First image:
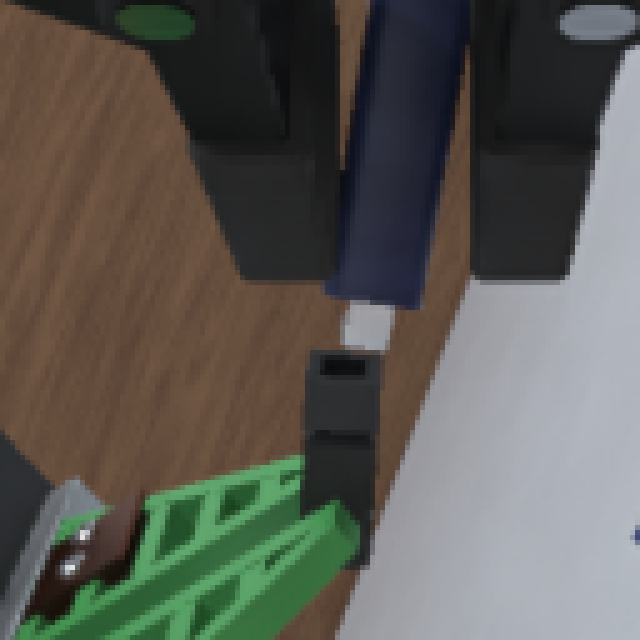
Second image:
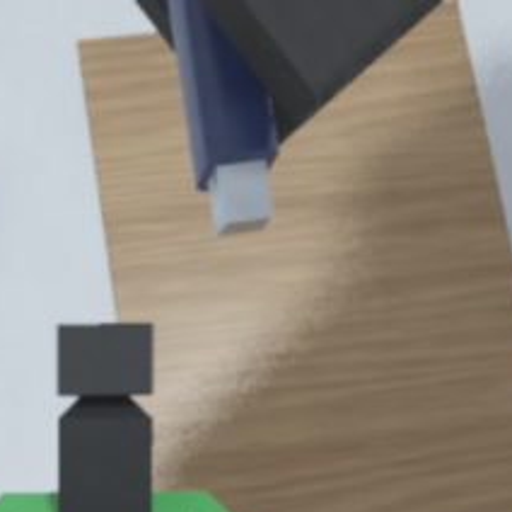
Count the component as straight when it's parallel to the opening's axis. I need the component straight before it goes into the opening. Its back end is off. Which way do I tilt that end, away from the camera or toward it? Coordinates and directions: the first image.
Toward the camera.
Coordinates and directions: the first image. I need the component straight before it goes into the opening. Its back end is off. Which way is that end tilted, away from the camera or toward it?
Away from the camera.
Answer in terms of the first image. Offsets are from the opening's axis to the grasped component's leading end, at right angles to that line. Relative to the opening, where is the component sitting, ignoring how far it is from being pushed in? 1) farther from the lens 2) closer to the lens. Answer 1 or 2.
2
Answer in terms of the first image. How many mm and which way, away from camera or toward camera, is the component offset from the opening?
12.1 mm toward the camera.
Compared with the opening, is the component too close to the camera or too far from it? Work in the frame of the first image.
Too close
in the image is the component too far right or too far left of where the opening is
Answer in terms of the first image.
too far right
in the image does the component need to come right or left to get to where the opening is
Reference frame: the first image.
left
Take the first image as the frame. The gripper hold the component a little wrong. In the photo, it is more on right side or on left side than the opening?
Right side
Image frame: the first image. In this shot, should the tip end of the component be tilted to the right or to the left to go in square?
It should be tilted to the right.
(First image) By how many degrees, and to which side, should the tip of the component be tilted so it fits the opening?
6.7° to the right
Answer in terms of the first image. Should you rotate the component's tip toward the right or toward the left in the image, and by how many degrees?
Toward the right, 6.7°
